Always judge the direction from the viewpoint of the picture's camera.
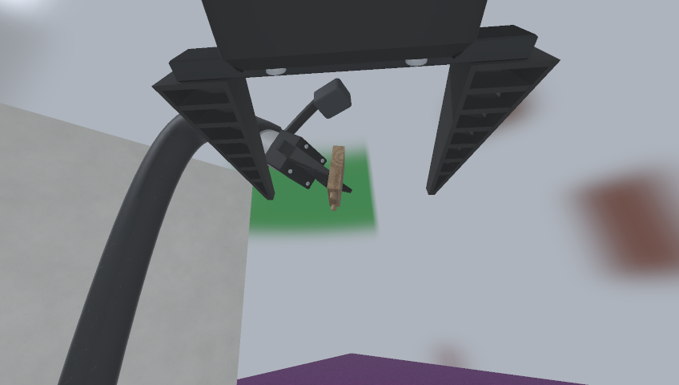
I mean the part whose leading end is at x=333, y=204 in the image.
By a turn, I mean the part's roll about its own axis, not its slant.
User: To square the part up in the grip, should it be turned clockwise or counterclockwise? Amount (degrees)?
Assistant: counterclockwise, 30 degrees
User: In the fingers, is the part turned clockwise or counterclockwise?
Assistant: clockwise
